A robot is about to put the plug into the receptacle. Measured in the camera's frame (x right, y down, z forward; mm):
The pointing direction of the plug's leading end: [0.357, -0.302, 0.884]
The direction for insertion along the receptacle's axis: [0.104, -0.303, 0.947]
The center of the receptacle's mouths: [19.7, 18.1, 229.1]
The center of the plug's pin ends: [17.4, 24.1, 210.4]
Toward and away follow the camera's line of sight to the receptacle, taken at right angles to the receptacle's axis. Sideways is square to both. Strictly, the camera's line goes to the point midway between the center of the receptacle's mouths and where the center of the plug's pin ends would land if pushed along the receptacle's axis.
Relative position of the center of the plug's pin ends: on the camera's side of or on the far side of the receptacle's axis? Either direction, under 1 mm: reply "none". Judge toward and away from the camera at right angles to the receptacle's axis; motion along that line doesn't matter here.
none

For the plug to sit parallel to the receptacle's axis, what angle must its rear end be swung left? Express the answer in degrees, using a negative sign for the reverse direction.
-15

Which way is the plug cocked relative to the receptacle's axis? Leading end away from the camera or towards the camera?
towards
